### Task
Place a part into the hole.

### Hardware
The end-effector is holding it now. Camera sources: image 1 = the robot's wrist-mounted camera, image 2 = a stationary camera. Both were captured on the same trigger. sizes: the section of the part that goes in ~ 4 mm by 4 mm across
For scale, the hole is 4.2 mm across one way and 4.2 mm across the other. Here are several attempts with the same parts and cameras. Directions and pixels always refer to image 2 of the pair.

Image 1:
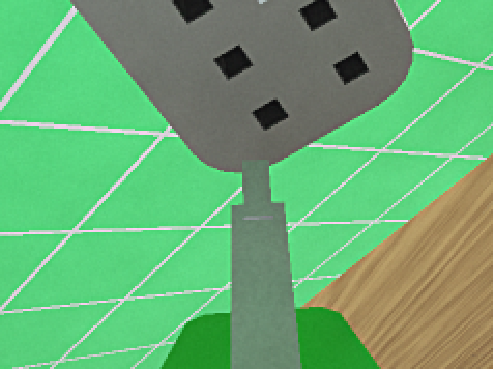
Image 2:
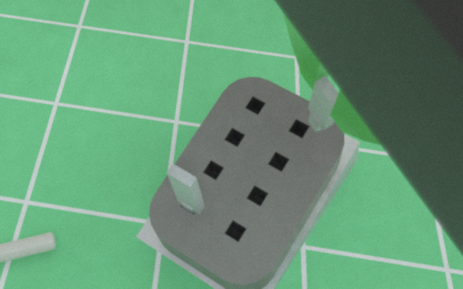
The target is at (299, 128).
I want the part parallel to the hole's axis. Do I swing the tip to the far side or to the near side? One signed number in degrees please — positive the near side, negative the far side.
9

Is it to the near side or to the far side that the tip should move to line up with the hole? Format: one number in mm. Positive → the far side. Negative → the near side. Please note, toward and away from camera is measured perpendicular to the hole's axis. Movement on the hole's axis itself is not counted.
1

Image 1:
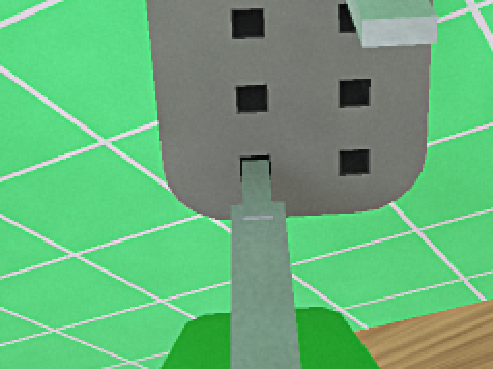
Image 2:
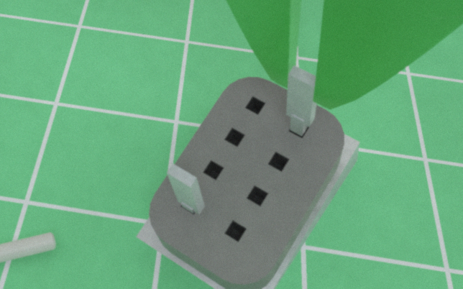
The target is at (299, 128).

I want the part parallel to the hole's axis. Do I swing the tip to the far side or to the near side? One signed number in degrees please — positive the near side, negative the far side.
0

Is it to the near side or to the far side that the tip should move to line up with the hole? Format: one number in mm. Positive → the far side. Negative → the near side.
0

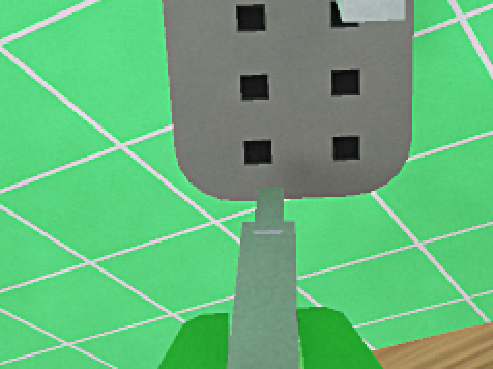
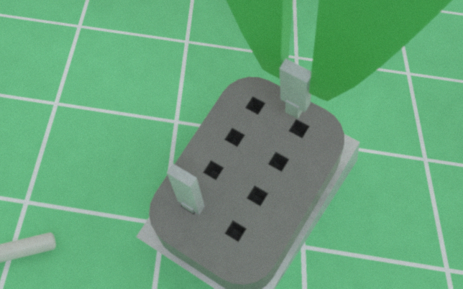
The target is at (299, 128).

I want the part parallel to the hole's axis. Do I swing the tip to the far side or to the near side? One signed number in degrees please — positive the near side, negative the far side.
8

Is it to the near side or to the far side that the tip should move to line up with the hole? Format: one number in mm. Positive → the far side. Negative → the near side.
-1

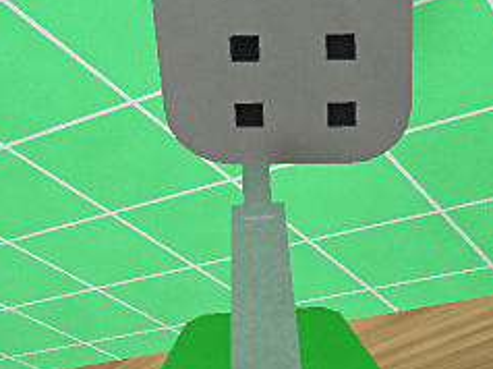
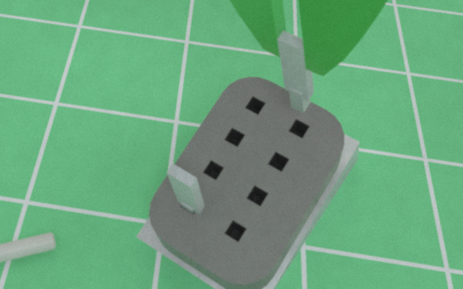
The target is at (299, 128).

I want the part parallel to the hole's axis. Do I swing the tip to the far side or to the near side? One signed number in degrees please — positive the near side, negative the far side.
-3

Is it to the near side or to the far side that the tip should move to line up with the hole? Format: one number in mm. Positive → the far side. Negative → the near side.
-4
